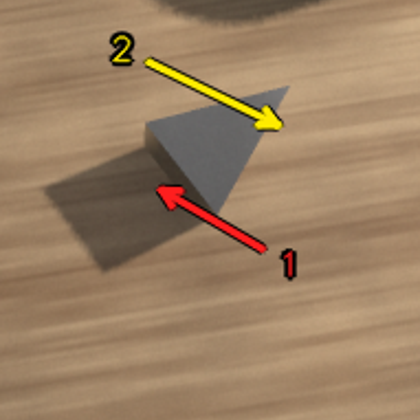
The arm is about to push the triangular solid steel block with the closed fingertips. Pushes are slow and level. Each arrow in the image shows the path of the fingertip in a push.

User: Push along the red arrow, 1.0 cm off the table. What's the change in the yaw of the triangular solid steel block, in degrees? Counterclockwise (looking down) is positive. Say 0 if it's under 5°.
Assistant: -52
